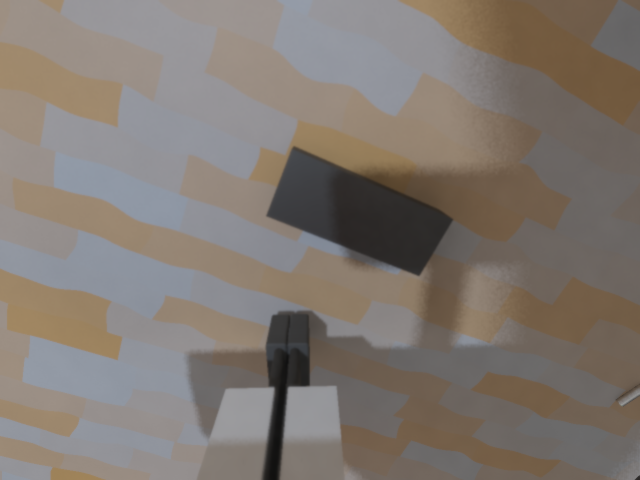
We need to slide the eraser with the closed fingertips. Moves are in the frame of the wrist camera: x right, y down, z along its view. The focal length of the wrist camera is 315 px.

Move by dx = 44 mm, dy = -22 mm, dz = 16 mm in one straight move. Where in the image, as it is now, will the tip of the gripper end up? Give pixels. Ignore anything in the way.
(392, 279)

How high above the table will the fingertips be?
-17 mm

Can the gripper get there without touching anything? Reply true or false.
false
